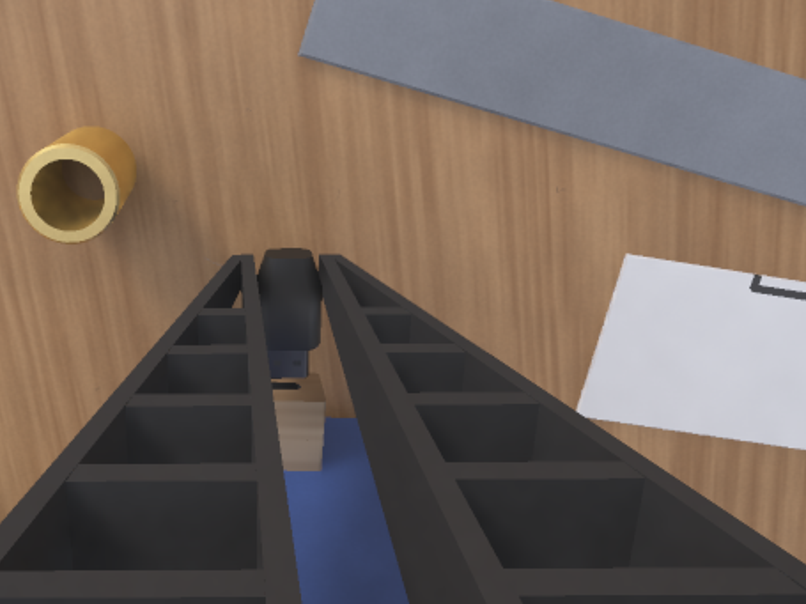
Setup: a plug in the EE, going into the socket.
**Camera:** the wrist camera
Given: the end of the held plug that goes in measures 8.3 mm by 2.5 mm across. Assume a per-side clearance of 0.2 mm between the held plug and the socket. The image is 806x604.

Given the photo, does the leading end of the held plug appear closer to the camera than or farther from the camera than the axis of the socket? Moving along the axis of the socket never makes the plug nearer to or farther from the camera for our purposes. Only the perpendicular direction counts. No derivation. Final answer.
closer

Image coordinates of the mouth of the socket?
[278, 385]

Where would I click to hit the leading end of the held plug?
[286, 375]

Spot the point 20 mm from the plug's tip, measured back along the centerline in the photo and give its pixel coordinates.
[288, 275]

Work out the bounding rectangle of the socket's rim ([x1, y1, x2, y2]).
[255, 381, 300, 390]

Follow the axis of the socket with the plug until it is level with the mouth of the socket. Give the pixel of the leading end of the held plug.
[285, 392]
